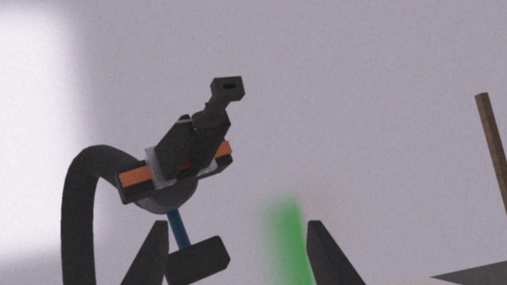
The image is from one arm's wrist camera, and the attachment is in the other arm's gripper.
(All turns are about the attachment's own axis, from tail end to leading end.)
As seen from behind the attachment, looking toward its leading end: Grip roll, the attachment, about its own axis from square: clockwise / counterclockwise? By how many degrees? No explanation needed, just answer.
counterclockwise, 10°
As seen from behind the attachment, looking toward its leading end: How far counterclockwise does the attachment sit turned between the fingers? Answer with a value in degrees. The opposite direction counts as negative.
10
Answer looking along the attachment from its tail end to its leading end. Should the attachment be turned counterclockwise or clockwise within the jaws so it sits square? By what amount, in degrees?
clockwise, 10°
